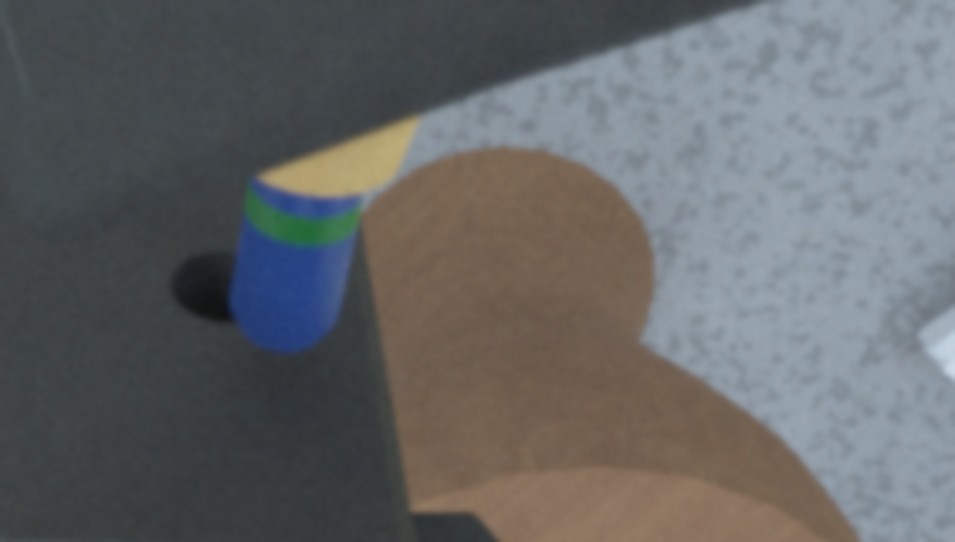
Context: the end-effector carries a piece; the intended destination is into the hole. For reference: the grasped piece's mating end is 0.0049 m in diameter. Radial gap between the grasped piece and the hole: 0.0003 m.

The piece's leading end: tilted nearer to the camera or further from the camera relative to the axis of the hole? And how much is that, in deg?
Nearer, 2 degrees
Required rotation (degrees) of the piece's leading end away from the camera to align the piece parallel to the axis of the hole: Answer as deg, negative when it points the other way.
2
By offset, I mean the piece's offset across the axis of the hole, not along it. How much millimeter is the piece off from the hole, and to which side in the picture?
2.7 mm to the right
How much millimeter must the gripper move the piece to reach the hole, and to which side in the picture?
2.7 mm to the left
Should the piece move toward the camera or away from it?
away
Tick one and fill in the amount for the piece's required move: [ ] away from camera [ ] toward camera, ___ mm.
Away from camera, 4.6 mm
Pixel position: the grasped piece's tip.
[280, 325]
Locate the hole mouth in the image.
[227, 286]
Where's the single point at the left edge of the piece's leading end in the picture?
[239, 319]
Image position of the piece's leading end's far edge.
[282, 301]
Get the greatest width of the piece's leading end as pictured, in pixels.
82 px
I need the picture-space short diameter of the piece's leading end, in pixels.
50 px
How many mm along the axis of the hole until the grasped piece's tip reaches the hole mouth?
1.7 mm
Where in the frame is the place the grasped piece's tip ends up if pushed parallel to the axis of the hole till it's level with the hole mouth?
[276, 353]
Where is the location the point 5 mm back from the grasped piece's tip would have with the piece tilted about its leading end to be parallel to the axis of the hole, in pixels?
[292, 237]
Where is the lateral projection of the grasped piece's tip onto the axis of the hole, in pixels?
[230, 258]
